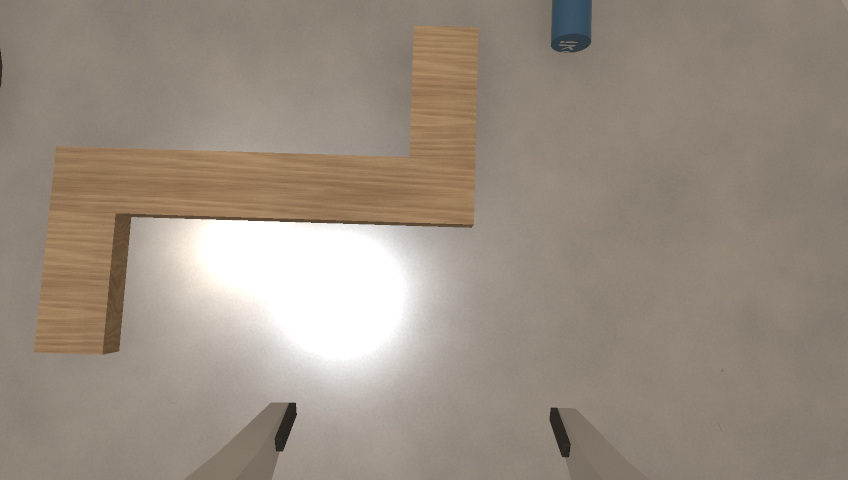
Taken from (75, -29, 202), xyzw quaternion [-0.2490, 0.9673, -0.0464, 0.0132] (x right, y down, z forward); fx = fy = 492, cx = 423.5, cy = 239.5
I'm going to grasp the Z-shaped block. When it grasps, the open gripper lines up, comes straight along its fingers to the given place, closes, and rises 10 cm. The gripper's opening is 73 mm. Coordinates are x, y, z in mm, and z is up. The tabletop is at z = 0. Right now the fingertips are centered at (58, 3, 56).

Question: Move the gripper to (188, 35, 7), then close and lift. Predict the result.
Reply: It's held firmly, and lifts cleanly.

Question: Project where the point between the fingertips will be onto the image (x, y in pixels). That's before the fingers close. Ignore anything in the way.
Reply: (94, 290)

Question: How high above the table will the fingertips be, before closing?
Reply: 7 mm

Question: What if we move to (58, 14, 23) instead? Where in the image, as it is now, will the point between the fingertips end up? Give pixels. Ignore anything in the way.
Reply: (407, 417)

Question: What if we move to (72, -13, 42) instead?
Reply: (407, 333)
